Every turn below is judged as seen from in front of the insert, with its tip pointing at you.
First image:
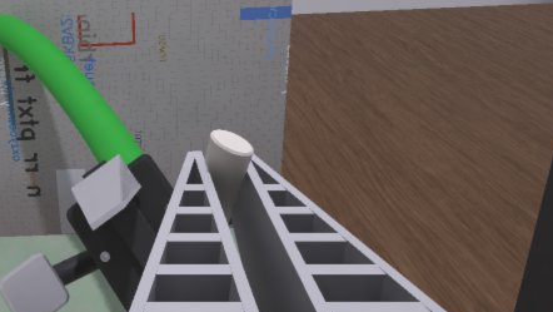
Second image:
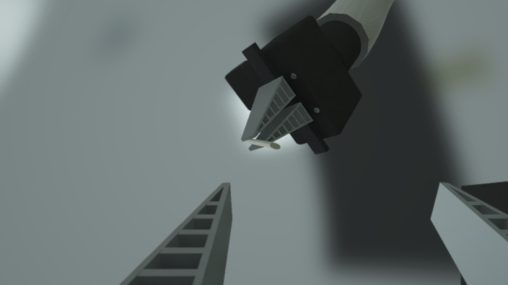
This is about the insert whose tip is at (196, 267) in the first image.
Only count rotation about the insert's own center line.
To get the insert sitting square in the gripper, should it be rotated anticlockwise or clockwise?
clockwise
